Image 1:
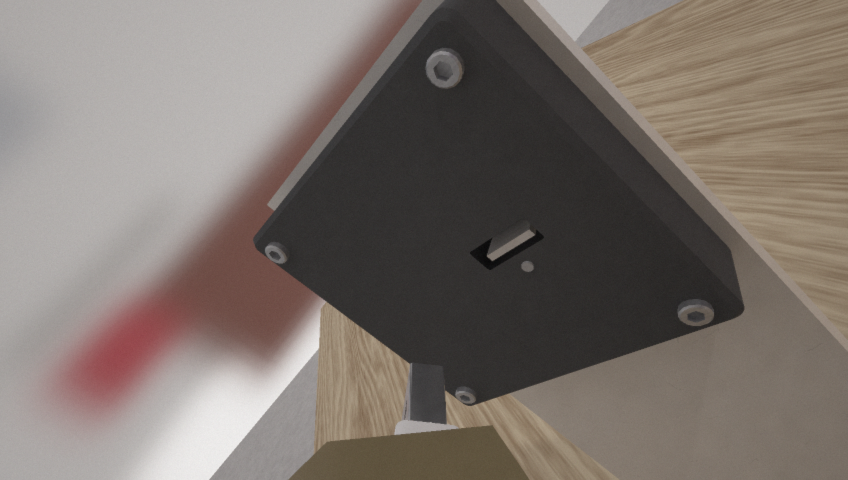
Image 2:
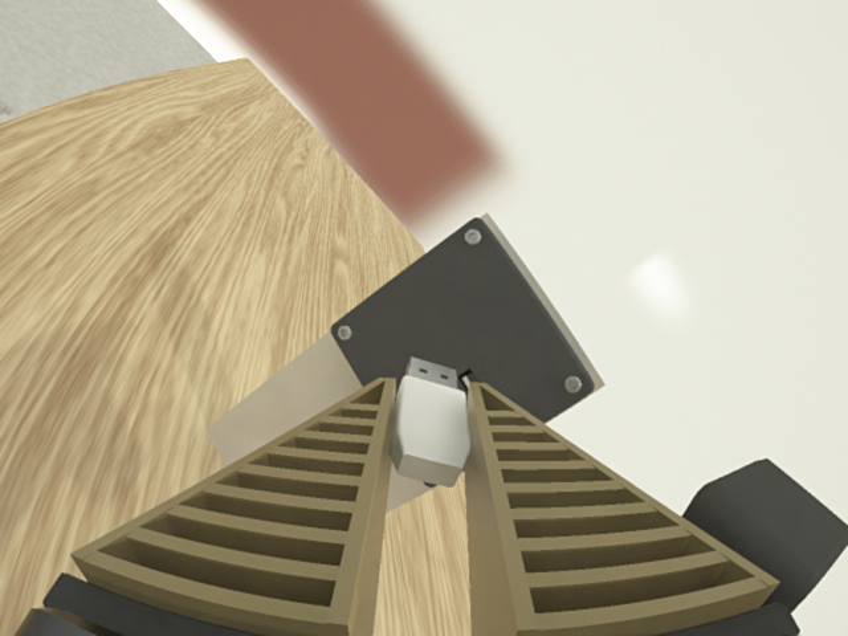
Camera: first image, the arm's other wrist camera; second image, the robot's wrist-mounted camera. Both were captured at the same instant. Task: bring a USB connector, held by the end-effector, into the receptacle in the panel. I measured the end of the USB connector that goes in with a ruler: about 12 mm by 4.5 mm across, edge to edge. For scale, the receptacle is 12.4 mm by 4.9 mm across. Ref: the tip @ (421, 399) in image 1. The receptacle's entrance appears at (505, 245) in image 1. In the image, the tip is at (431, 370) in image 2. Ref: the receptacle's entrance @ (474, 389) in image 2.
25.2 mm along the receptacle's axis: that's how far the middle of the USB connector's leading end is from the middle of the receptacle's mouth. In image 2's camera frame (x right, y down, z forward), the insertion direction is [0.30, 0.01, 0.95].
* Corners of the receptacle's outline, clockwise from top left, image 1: (468, 252), (523, 217), (545, 237), (489, 270)
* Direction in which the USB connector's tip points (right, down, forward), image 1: [0.00, -0.36, 0.93]
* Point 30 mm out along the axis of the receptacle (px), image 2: (449, 407)
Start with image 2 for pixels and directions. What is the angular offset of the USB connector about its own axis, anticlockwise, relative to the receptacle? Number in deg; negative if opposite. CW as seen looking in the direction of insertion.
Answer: 34
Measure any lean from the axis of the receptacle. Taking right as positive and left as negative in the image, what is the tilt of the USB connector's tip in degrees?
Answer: -15°
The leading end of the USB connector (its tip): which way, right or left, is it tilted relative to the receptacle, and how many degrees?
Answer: Left, 15°
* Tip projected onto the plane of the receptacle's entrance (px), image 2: (455, 361)
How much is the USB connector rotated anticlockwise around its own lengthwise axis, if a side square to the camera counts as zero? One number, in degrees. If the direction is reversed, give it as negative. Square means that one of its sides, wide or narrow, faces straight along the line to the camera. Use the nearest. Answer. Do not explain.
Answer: -17
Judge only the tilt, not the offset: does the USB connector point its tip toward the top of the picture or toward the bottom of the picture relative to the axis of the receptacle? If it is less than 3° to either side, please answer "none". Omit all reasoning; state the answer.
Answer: Up
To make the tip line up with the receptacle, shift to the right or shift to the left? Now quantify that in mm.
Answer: 6.2 mm right
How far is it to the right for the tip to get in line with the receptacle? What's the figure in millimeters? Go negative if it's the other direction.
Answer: 6.2
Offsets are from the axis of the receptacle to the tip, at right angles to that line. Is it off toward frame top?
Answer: Yes
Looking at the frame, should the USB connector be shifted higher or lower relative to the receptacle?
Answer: Lower
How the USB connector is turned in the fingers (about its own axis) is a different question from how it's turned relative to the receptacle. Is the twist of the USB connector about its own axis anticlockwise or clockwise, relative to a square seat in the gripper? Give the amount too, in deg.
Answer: 15° clockwise
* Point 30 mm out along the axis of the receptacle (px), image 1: (458, 413)
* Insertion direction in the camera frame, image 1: [0.30, -0.64, 0.71]
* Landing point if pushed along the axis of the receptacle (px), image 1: (465, 273)
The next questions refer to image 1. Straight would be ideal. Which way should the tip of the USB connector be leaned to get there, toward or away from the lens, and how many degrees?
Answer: Toward the lens, 24°
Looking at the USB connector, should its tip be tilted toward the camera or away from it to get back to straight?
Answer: toward
